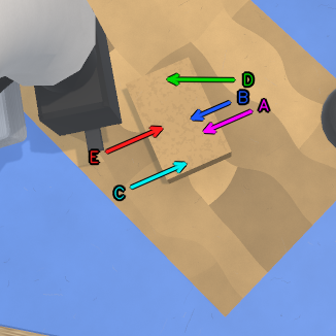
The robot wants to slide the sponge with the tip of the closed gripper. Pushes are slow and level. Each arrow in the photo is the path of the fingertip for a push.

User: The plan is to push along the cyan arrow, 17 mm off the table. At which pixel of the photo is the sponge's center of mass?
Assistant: (179, 120)

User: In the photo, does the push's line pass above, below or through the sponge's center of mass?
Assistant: Below it

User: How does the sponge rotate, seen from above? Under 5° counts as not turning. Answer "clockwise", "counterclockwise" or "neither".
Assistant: counterclockwise
